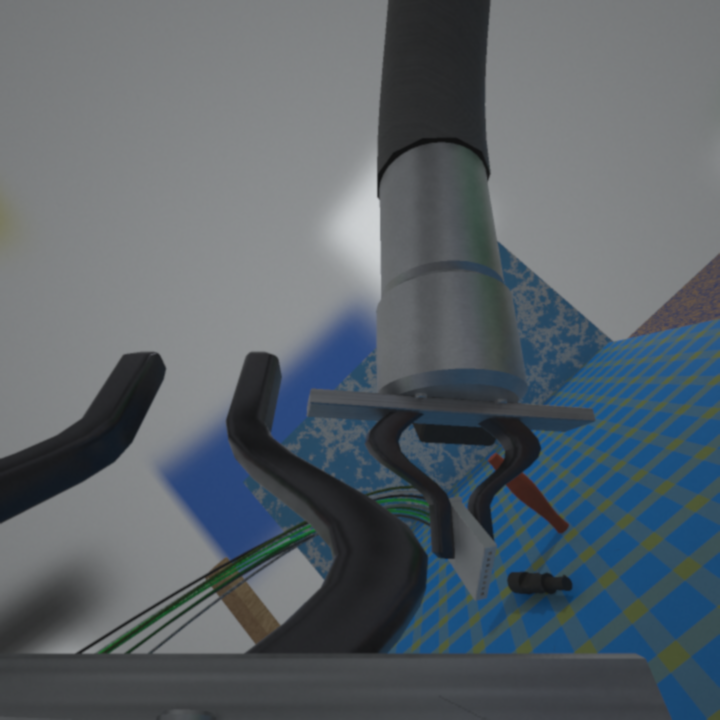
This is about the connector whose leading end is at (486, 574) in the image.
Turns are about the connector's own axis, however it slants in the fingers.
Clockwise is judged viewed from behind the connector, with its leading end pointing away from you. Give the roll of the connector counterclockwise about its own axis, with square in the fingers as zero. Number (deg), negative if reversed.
-4.7
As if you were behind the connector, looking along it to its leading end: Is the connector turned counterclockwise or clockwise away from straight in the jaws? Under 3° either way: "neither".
Clockwise
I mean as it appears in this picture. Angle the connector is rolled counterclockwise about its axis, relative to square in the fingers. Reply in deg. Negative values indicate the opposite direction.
4.7
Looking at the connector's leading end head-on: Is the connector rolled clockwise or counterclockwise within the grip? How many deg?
Counterclockwise, 4.7°
